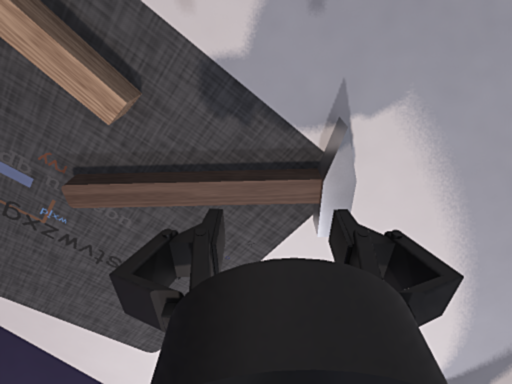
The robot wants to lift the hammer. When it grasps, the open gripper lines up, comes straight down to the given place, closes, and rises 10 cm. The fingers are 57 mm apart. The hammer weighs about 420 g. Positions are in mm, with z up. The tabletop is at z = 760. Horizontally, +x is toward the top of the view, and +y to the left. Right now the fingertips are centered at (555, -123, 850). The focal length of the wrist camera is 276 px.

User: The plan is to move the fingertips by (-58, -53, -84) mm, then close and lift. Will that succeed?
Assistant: Yes

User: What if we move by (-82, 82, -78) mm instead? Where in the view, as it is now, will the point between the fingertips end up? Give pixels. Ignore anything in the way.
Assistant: (182, 241)

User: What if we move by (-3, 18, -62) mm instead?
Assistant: (248, 174)
